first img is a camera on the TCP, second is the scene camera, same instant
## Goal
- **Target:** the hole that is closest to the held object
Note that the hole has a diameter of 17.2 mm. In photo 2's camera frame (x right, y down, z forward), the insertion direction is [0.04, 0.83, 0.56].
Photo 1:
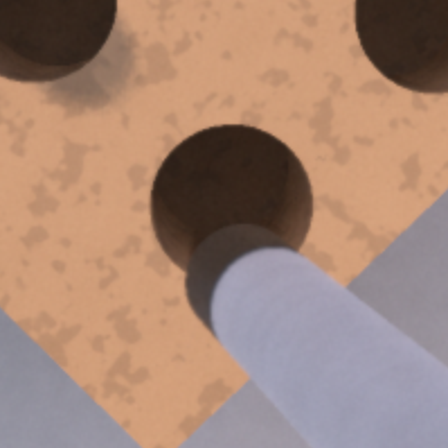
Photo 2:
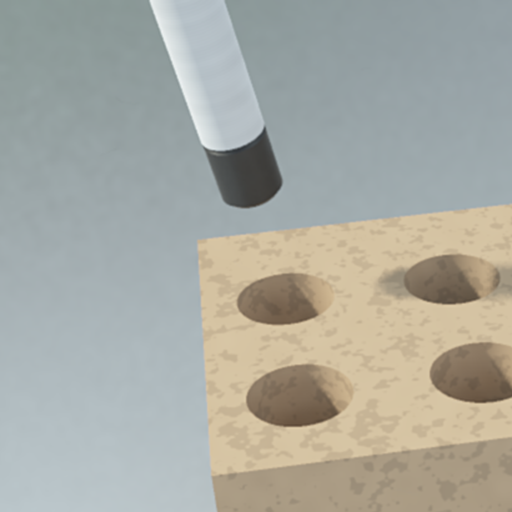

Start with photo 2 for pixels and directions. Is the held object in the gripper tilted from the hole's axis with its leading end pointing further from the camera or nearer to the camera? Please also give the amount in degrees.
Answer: 6 degrees further
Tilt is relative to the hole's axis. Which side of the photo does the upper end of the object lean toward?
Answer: The left.
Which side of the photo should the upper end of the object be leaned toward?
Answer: The right.
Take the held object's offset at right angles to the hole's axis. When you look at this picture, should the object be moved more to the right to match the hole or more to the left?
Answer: right
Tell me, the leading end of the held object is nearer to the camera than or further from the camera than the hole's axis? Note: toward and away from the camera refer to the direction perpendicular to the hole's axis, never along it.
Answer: Further
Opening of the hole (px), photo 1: (232, 205)
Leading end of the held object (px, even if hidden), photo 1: (238, 277)
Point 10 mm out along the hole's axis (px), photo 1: (235, 217)
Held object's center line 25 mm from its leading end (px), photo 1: (308, 343)
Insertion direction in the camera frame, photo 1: [-0.16, -0.09, 0.98]
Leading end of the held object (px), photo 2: (253, 192)
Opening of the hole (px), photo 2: (285, 298)
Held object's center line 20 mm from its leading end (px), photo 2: (219, 92)
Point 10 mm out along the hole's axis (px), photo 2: (280, 248)
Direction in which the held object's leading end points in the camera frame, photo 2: [0.20, 0.73, 0.65]
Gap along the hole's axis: 19.6 mm
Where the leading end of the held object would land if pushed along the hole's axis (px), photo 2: (265, 291)
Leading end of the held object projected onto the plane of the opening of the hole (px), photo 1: (231, 248)
